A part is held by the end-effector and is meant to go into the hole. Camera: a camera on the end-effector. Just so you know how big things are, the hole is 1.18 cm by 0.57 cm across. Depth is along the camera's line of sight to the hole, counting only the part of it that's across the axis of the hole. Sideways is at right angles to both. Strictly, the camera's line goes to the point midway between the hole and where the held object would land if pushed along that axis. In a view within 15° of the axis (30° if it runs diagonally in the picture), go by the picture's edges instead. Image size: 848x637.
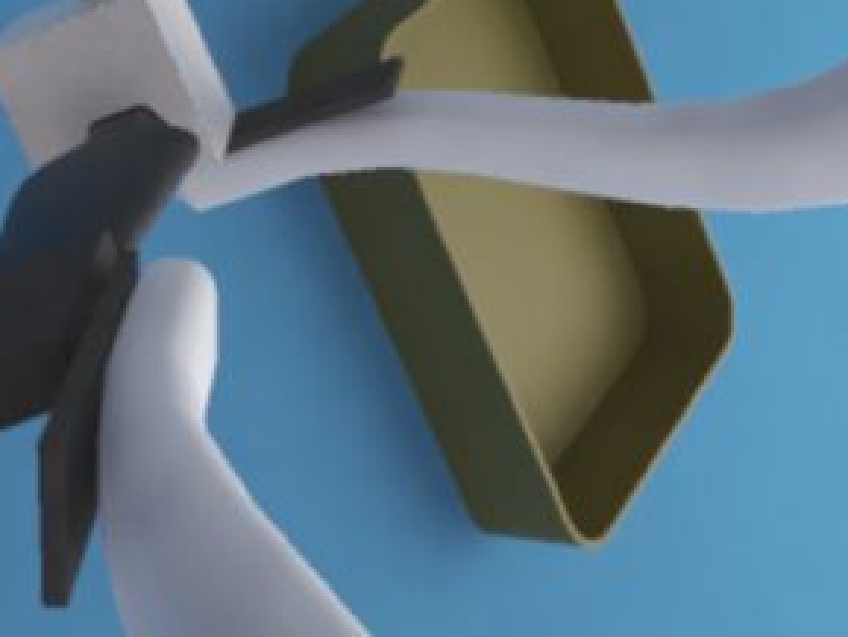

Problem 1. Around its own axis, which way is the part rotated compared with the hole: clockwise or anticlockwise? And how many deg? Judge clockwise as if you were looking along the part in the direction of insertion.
0°
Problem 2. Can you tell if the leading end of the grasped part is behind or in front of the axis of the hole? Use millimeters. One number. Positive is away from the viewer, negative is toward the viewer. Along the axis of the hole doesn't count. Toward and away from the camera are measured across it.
-0.1
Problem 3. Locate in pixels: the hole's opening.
(125, 133)
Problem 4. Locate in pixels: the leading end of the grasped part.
(126, 134)
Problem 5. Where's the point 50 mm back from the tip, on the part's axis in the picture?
(39, 305)
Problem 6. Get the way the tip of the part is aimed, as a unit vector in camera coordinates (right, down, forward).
[0.06, -0.21, 0.98]
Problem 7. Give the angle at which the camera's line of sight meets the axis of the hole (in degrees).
20°
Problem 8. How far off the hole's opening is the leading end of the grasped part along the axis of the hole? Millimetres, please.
0.4 mm
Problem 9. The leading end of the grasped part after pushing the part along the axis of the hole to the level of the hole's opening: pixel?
(126, 133)
